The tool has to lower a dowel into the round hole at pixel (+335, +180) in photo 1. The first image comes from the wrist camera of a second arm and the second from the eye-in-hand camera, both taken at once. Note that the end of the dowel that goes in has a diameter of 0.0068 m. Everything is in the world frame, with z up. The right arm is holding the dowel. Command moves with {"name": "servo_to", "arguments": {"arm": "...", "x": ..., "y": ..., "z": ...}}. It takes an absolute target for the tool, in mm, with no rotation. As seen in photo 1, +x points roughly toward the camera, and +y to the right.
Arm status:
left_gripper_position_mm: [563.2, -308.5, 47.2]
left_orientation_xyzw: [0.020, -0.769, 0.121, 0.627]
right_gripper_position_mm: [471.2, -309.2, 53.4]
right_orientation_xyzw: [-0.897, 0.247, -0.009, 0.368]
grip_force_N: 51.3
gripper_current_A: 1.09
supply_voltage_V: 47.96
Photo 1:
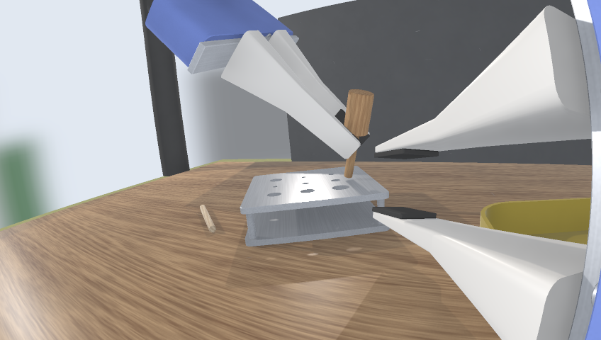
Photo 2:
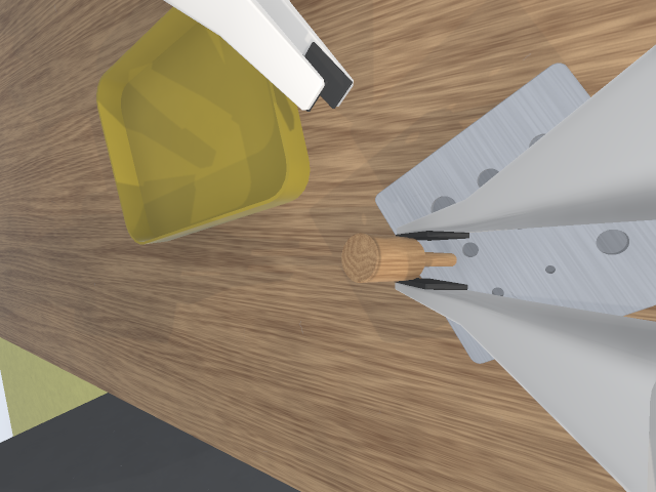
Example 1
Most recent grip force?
51.3 N
